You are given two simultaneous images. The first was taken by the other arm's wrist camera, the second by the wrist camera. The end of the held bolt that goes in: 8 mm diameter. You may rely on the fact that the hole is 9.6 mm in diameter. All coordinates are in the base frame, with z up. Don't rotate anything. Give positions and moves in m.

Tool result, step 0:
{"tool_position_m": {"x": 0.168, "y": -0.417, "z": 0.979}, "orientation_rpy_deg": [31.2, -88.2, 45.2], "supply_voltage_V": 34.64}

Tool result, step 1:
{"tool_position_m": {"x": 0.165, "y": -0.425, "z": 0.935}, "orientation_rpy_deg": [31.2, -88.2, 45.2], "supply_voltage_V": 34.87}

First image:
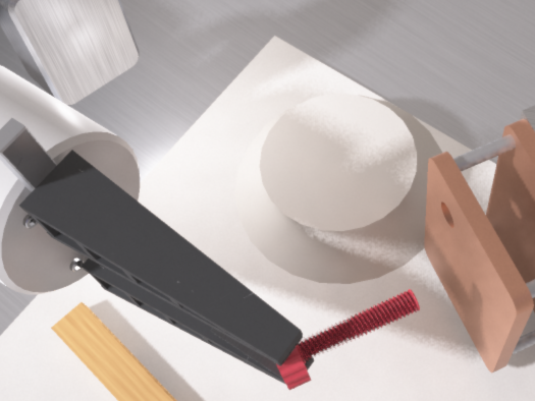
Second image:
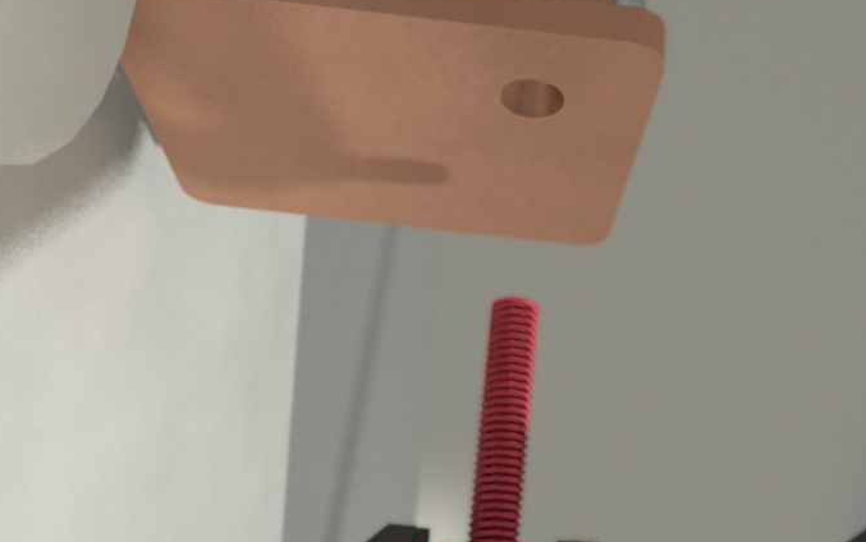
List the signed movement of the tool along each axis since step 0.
{"x": -0.003, "y": -0.008, "z": -0.044}
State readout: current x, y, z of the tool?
{"x": 0.165, "y": -0.425, "z": 0.935}
